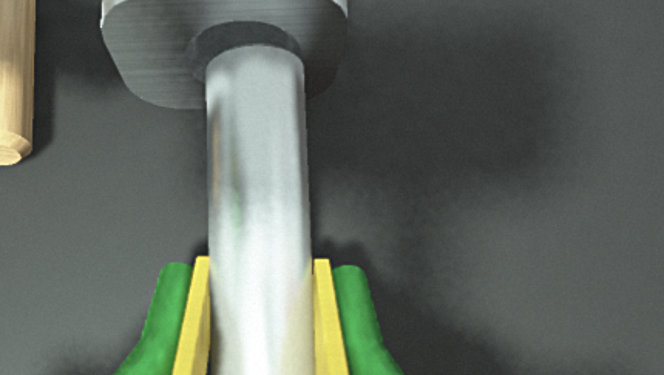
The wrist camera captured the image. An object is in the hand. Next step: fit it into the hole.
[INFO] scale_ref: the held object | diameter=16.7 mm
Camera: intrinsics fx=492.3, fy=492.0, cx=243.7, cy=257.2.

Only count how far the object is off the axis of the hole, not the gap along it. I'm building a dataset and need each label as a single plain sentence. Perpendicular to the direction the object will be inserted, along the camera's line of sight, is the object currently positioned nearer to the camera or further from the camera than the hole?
It is positioned further from the camera.
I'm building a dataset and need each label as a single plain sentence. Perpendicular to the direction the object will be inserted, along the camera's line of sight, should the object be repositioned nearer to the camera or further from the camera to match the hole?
It should be repositioned nearer to the camera.
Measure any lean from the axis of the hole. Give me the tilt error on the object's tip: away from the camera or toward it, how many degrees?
Toward the camera, 4°
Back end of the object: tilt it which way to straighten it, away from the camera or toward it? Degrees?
Toward the camera, 4°
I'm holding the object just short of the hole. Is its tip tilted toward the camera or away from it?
Toward the camera.
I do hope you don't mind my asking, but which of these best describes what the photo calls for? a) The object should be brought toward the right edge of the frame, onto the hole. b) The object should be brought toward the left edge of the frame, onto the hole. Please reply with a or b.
b
